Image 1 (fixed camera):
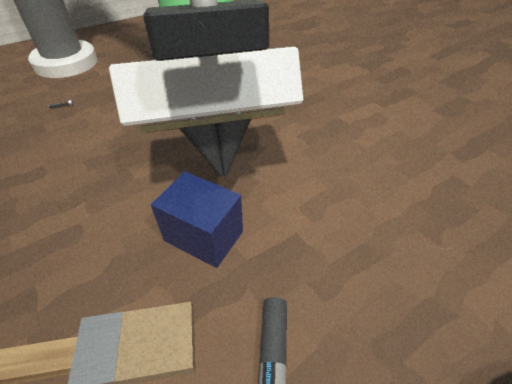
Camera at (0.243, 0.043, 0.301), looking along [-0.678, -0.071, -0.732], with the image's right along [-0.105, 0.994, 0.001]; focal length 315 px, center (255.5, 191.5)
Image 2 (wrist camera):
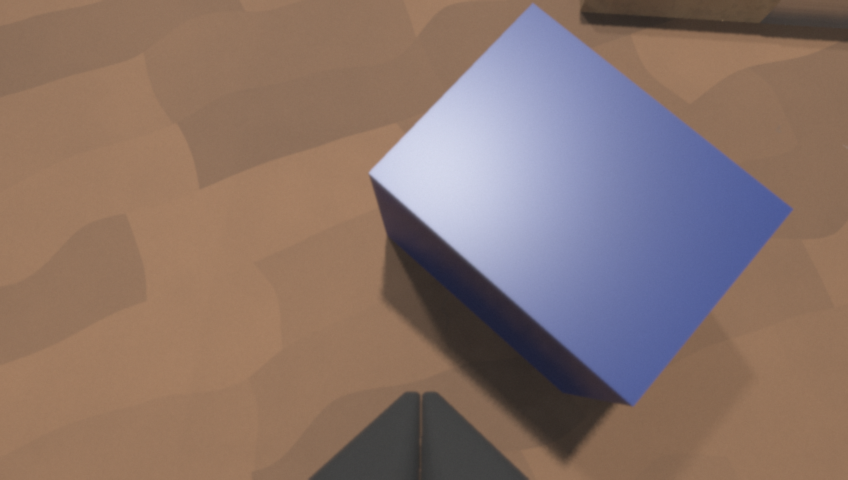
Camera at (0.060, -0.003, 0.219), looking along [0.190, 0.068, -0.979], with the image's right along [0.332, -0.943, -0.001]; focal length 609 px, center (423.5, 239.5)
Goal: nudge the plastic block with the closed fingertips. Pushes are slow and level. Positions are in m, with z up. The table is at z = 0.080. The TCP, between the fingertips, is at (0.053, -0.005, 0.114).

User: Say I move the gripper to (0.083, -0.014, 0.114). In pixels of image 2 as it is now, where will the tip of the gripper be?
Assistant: (525, 261)

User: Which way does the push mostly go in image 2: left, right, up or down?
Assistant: up

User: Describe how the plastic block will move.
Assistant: It slides along with almost no turn.
